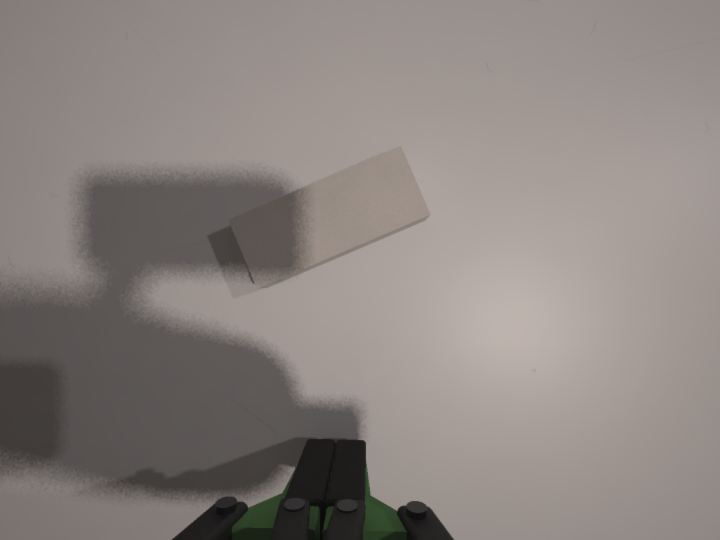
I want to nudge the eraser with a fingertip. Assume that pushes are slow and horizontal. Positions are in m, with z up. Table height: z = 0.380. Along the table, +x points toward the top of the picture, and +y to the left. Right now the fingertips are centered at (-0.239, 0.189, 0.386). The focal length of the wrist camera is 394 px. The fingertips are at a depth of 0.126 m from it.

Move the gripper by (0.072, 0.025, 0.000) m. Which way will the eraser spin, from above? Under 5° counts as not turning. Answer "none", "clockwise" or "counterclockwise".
clockwise
